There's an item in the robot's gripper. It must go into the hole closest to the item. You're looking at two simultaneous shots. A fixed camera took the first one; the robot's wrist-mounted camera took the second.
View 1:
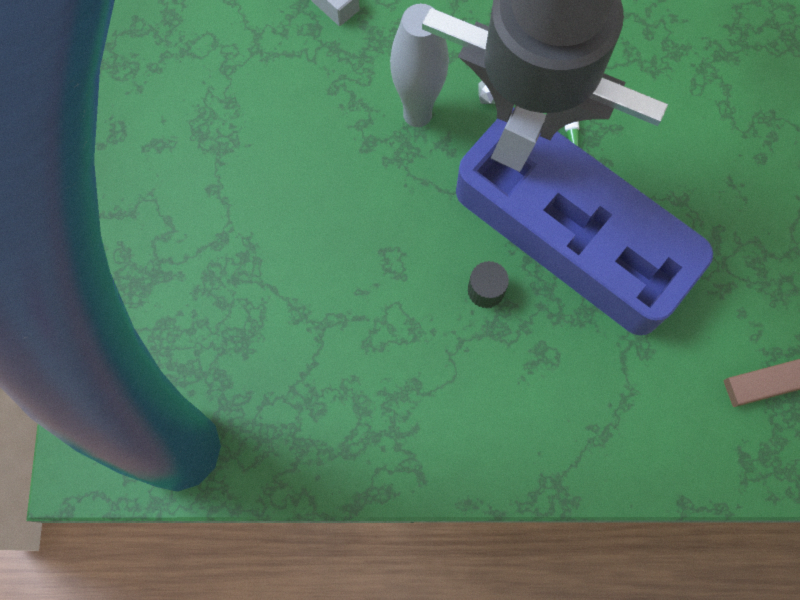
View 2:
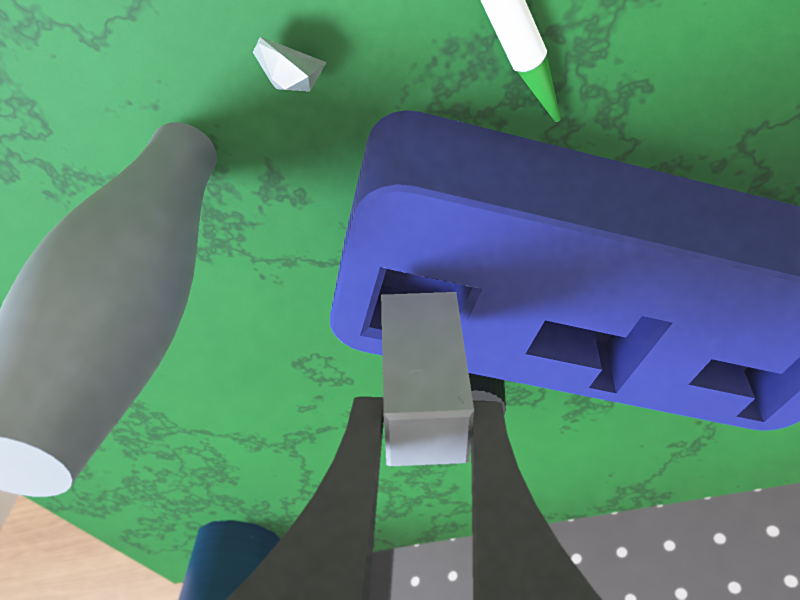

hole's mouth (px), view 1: (504, 167)
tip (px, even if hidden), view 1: (511, 152)
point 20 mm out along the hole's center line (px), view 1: (508, 152)
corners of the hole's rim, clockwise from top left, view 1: (501, 141), (532, 165), (508, 193), (476, 169)
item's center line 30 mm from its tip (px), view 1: (523, 128)
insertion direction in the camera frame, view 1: [0.00, 0.28, 0.96]
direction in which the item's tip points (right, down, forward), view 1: [-0.10, 0.28, 0.95]
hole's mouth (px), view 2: (418, 313)
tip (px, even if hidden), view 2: (418, 317)
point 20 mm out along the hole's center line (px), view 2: (415, 370)
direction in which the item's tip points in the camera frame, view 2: [-0.04, -0.67, 0.74]
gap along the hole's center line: 7.7 mm
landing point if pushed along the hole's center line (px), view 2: (419, 296)
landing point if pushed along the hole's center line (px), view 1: (509, 158)
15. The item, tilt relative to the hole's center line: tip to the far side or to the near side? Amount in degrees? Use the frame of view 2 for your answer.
far side, 2.8°
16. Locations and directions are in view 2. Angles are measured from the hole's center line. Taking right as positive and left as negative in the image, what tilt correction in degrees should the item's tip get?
5.4°
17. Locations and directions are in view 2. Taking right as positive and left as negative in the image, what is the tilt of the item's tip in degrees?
-5.4°
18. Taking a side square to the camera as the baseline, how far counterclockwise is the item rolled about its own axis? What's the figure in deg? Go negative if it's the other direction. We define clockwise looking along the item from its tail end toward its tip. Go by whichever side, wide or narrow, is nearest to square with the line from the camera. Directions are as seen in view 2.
-3.3
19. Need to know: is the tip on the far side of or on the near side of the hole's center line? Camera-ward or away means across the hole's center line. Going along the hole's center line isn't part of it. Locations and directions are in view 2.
near side
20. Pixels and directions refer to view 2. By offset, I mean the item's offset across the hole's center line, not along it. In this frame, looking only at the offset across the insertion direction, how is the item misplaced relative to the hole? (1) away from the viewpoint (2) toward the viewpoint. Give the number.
2
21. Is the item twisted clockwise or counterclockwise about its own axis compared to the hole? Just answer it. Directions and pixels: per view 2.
counterclockwise
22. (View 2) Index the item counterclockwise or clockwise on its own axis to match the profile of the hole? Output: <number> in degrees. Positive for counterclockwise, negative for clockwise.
-14.6
